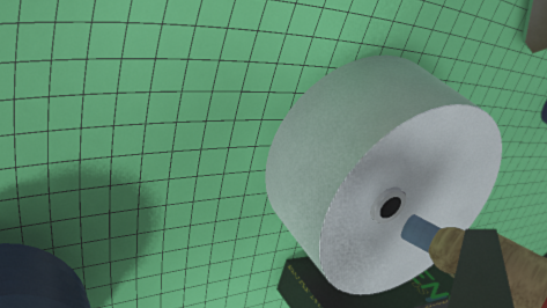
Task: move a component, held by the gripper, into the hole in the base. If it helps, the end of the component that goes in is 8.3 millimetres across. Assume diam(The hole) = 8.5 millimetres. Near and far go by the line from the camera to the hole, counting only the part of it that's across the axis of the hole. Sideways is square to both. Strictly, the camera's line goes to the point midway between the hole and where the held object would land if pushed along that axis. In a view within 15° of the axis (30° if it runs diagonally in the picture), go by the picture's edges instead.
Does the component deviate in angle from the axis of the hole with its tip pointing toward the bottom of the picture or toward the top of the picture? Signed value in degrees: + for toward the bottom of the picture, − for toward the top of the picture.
16
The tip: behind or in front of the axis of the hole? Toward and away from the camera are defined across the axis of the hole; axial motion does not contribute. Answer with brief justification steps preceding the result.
Tip at (407, 226), hole at (390, 207)
Gap along the axis ≈ 11.6 mm
Pushed straight in, it lands at (385, 204)
Its miss has a component of 6.3 px toward the viewer
Scale that way ≈ 1.82 px/mm
Offset = 6.3 / 1.82 = 3.5 mm
Final answer: in front
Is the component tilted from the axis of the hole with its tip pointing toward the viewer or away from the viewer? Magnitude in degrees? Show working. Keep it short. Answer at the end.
If it were straight, the component would be seen about 58° from end-on
It's seen about 74° from end-on
Its back end leans 74 - 58 = 16° away from the viewer, so its tip points toward the viewer
Final answer: toward, 16°
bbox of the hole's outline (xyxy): [379, 196, 401, 218]
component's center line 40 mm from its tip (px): (527, 289)
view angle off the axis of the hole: 55°
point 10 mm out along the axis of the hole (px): (409, 226)
